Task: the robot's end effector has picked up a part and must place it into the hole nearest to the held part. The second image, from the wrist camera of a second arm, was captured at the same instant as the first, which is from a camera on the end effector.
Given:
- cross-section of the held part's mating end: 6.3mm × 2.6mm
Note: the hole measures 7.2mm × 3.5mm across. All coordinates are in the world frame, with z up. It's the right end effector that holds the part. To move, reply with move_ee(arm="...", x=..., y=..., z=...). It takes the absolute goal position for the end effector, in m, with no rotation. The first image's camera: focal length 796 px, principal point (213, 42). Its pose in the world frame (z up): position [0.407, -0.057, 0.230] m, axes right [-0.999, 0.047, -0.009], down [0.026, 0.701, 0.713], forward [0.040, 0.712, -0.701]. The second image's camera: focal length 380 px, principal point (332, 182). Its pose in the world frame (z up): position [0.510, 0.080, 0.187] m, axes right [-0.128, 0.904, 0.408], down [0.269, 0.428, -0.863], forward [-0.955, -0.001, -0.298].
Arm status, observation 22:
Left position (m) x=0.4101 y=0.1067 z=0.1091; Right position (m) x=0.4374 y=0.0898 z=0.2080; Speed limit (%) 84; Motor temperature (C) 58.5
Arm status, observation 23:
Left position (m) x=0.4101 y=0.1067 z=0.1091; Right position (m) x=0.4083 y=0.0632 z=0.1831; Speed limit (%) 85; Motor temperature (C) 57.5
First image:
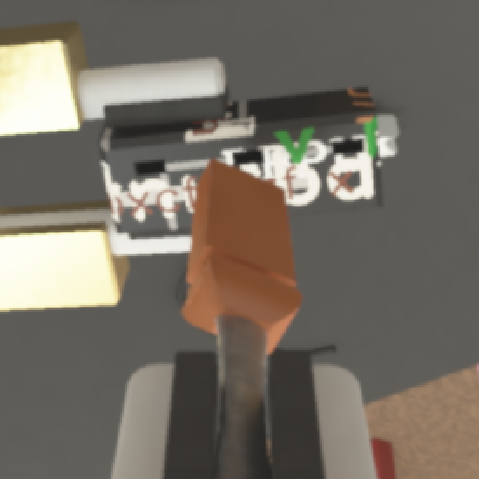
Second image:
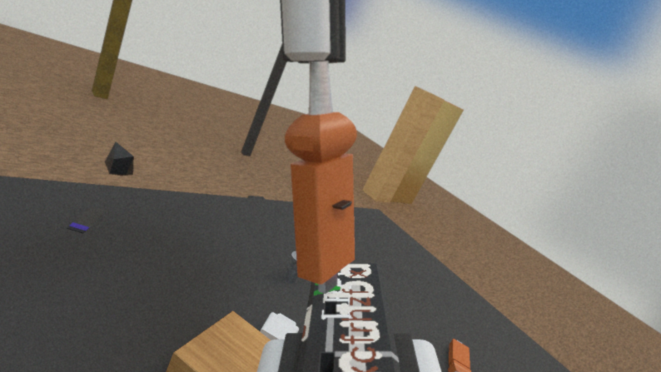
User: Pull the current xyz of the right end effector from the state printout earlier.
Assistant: x=0.4083 y=0.0632 z=0.1831
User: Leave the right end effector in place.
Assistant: move_ee(arm="right", x=0.4083, y=0.0632, z=0.1831)
